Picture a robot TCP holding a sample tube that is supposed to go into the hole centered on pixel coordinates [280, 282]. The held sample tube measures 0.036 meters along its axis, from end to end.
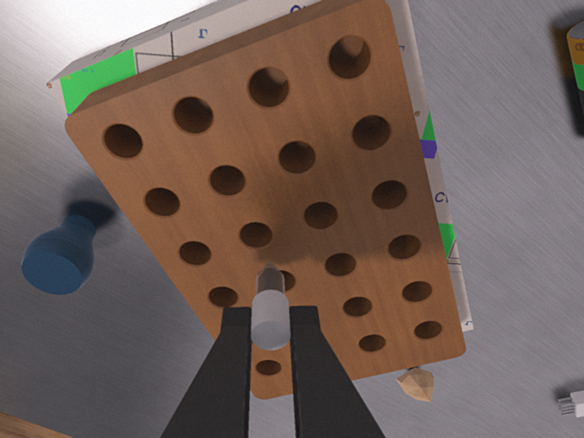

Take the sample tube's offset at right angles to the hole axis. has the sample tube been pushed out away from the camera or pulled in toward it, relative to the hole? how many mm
pulled in toward the camera, 11 mm

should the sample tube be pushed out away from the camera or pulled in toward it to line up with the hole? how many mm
pushed out away from the camera, 11 mm

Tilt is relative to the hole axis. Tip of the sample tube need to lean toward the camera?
Yes

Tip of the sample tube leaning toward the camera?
No
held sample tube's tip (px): (269, 264)
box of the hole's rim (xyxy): [265, 271, 295, 293]
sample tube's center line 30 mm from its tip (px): (270, 321)
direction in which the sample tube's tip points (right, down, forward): [-0.04, -0.50, 0.87]
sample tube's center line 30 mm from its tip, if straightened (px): (267, 330)
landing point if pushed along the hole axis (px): (270, 259)
